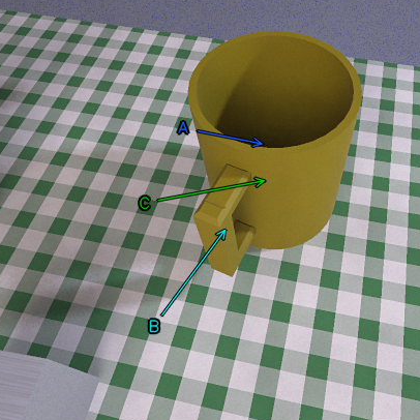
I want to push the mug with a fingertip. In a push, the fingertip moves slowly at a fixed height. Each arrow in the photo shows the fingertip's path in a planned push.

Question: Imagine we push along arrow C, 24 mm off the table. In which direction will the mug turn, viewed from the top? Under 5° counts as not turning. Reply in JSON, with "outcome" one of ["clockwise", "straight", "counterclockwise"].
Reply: {"outcome": "straight"}
